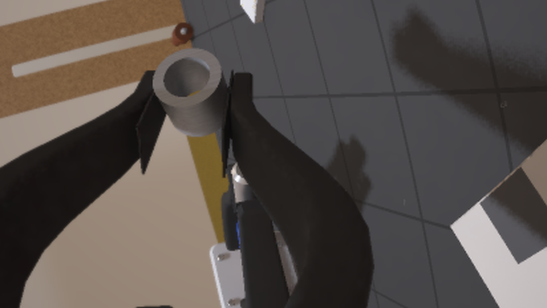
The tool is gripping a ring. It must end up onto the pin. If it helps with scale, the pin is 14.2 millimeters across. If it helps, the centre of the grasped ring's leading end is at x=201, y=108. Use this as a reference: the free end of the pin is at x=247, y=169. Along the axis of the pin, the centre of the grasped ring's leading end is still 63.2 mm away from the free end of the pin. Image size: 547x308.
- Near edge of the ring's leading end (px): x=204, y=136
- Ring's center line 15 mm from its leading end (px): x=189, y=84
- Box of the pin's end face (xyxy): [235, 160, 258, 178]
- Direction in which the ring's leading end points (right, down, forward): [0.13, 0.59, 0.80]
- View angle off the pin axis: 35°
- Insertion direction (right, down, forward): [0.02, 0.72, 0.69]
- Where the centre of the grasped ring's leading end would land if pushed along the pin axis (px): x=218, y=204
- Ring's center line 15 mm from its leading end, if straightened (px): x=195, y=77
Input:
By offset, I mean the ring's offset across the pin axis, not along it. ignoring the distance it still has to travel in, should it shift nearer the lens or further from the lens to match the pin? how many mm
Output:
further from the lens, 17 mm
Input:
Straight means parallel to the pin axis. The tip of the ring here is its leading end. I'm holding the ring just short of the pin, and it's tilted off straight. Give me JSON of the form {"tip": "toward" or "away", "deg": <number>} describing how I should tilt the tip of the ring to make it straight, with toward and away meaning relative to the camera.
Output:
{"tip": "toward", "deg": 9}
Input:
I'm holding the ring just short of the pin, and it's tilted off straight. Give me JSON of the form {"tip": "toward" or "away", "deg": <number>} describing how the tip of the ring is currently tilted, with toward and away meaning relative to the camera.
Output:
{"tip": "away", "deg": 9}
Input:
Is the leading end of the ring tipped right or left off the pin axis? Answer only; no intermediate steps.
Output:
Right
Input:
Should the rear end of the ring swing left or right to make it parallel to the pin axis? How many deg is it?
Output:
Right, 8°
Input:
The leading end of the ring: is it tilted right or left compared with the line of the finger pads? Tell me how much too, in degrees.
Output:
Right, 8°
